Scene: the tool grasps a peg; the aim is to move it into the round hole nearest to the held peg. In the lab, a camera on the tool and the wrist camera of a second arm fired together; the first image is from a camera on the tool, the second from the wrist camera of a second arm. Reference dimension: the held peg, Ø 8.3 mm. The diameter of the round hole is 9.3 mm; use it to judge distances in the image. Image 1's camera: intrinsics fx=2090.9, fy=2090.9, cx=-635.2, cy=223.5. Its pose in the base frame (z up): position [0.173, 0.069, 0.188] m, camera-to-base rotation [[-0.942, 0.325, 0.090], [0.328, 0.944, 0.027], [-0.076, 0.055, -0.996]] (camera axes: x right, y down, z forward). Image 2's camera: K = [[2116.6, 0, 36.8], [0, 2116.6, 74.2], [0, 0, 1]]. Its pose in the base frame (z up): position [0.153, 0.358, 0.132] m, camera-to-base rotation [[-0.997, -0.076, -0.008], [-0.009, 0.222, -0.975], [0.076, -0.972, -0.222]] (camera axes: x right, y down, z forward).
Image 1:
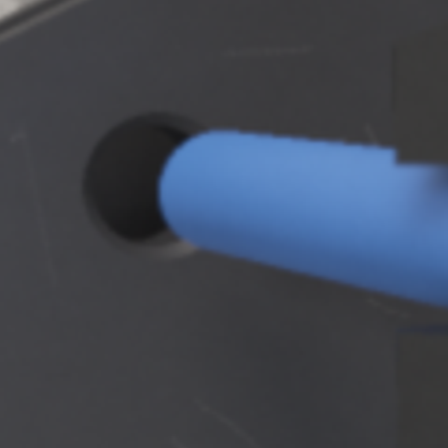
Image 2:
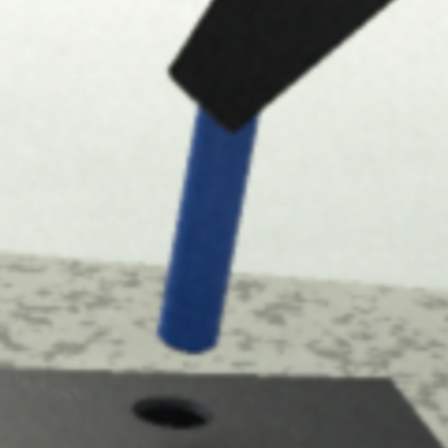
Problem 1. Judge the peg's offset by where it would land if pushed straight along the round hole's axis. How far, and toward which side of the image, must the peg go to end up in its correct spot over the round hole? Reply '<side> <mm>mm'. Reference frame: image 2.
left 0.9mm
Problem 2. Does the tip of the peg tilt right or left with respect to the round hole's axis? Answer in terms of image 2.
left
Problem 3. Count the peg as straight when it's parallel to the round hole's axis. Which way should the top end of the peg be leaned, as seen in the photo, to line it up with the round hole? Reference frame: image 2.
Left
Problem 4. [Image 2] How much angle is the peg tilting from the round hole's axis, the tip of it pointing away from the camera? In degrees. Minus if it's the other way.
3
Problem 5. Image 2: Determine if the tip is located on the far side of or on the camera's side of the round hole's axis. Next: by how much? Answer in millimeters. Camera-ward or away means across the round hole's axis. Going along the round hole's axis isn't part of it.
0.1 mm to the camera's side
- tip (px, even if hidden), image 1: (213,190)
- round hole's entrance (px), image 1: (158,186)
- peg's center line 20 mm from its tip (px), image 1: (349,213)
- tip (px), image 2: (185,343)
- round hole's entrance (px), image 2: (172,412)
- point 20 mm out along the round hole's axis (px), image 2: (186,271)
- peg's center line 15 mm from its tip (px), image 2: (205,239)
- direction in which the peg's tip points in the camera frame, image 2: [-0.15, 0.95, 0.28]
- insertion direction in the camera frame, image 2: [-0.08, 0.97, 0.22]
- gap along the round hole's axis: 9.9 mm
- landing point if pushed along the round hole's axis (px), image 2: (179,413)
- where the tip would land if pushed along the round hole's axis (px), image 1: (170,184)
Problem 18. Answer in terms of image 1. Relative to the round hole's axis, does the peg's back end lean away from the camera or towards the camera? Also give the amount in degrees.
5 degrees away
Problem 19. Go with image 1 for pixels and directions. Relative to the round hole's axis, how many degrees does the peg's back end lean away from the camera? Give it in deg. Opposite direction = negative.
5
